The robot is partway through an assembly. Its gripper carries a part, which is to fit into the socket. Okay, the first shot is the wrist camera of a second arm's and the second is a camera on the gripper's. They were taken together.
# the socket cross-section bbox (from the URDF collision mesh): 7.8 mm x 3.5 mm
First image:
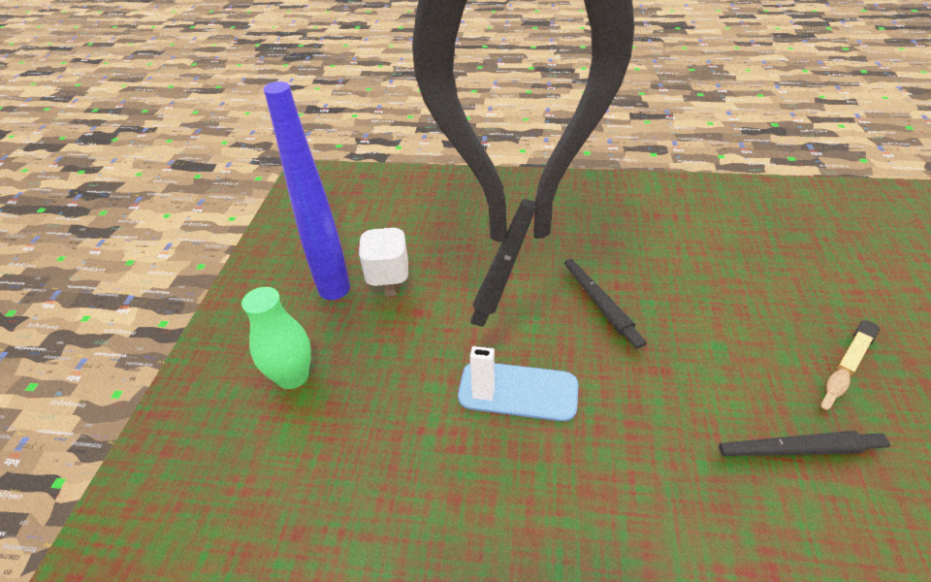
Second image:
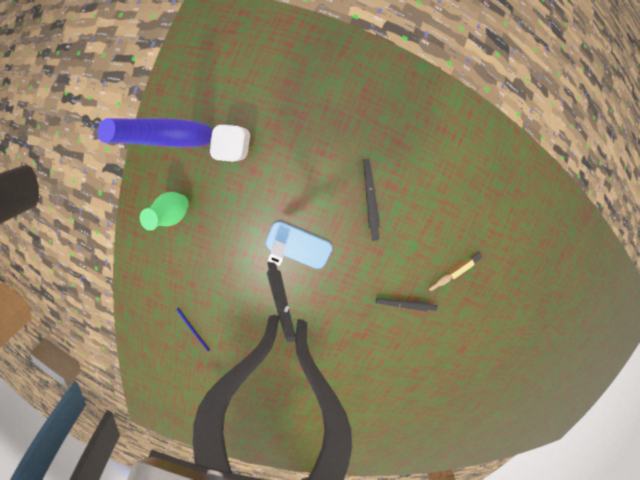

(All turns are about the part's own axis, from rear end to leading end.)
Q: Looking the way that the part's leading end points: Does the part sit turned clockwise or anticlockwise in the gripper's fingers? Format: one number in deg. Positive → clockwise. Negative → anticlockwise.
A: 11
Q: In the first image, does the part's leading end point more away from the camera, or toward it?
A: Away
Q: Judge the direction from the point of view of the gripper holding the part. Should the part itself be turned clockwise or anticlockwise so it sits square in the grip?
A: Anticlockwise
